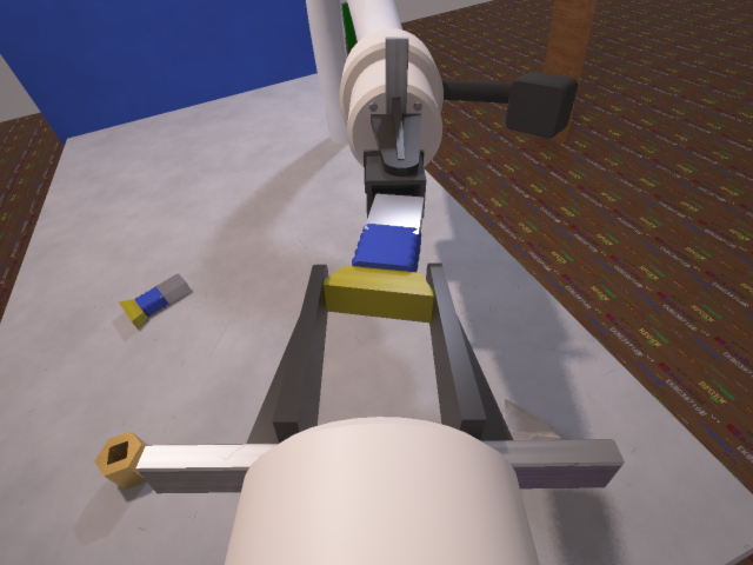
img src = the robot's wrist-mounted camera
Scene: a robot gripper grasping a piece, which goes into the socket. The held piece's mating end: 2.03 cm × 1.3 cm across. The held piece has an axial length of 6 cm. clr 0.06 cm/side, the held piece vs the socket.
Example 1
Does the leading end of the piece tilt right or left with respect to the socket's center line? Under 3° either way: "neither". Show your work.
Leading end at (399, 208)
50 mm back along its center line: (381, 283)
If it were straight, that would be at (407, 283)
The difference has a component of 25.5 px left
At about 2.92 px/mm, that's 25.5 / 2.92 = 8.7 mm
Its tail end leans asin(8.7 / 50) = 10° that way, so its leading end points right
Final answer: right
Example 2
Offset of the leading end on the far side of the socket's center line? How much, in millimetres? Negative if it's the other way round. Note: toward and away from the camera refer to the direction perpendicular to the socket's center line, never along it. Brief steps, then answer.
Leading end at (399, 208), socket at (395, 200)
Gap along the axis ≈ 10.9 mm
Pushed straight in, it lands at (398, 195)
Its miss has a component of 4.0 px to the near side
Scale that way ≈ 1.96 px/mm
Offset = 4.0 / 1.96 = 2.0 mm
Final answer: -2.0
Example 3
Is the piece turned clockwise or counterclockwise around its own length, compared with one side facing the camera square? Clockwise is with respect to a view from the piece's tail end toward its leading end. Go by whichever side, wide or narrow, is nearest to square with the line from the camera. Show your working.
Across its leading end, its midline runs from (377, 206) to (422, 209)
Square to the camera, that would run from (378, 202) to (421, 213)
So it's rolled about 11° counterclockwise
Final answer: counterclockwise
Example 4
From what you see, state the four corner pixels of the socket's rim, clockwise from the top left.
(371, 186), (420, 185), (418, 213), (372, 213)
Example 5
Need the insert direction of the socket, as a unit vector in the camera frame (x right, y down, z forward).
[-0.01, -0.65, 0.76]
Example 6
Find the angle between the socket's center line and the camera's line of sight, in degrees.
30
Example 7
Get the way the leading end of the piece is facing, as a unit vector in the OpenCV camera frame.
[0.17, -0.65, 0.74]
